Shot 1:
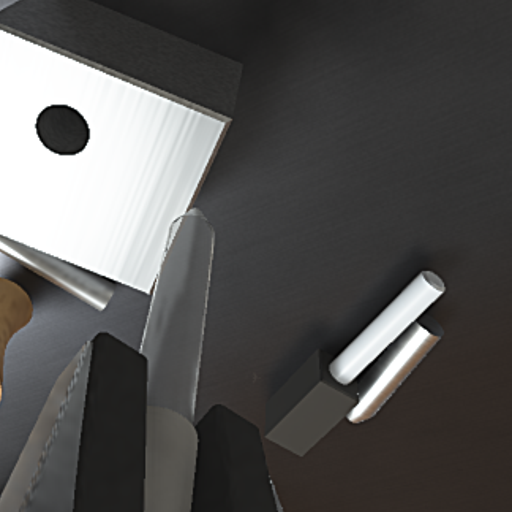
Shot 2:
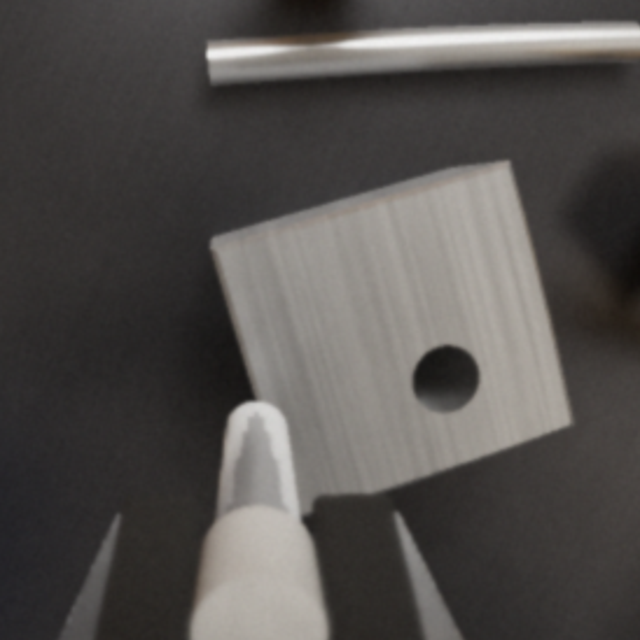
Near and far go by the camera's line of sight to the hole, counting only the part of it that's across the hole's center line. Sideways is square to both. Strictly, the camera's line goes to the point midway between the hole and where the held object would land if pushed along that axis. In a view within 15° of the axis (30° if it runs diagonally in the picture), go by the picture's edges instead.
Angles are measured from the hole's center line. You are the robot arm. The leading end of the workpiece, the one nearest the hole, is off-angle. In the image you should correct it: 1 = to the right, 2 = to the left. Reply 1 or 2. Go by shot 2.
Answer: 2

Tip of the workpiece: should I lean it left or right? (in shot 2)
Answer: Left.

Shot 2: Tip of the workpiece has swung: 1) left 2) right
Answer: 2

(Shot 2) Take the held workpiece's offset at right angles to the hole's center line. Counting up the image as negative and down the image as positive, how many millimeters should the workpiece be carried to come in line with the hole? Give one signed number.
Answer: -4.2 mm

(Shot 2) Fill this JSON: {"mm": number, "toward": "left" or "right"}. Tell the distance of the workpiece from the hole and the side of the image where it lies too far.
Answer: {"mm": 28.2, "toward": "left"}

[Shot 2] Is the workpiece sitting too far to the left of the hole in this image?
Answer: Yes

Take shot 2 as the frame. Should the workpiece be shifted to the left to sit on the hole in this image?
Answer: No
